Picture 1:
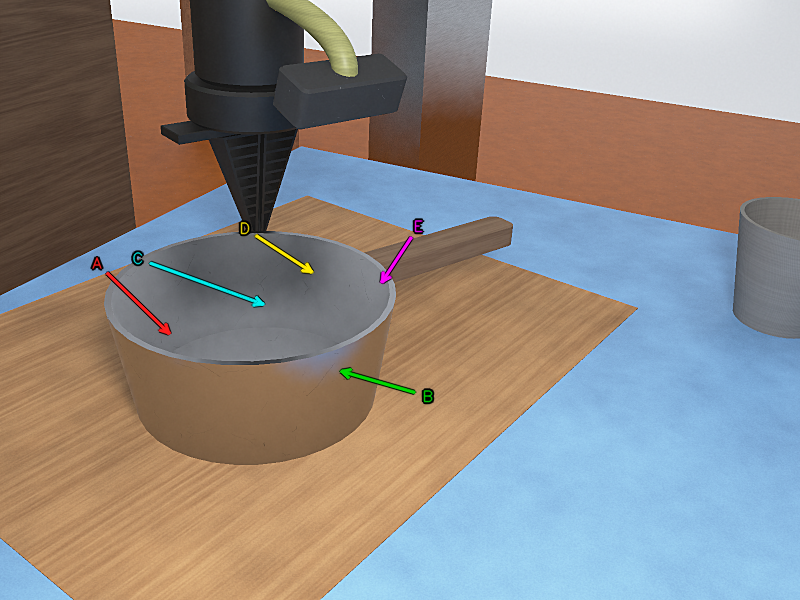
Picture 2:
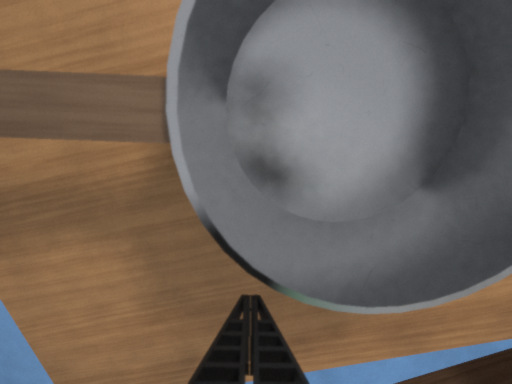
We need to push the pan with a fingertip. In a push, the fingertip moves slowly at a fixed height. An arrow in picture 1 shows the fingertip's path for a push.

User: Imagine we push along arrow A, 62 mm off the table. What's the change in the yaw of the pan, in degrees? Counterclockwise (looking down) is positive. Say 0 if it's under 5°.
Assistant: 34
